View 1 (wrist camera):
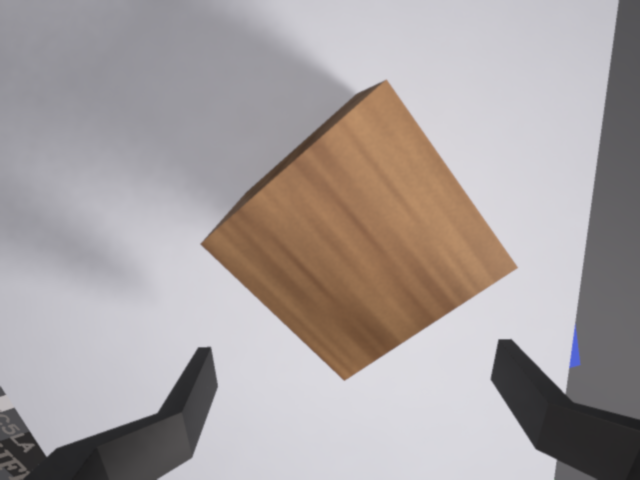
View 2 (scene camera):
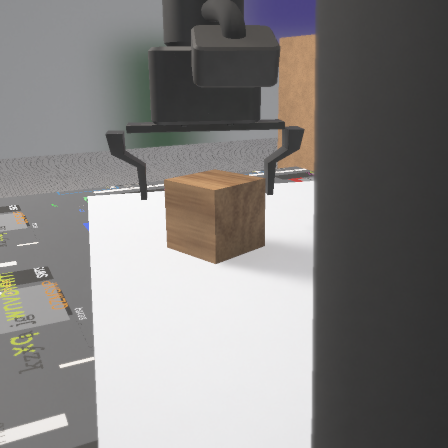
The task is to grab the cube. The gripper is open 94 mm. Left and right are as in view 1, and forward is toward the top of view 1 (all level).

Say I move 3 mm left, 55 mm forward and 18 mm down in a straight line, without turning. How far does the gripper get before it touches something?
All the way
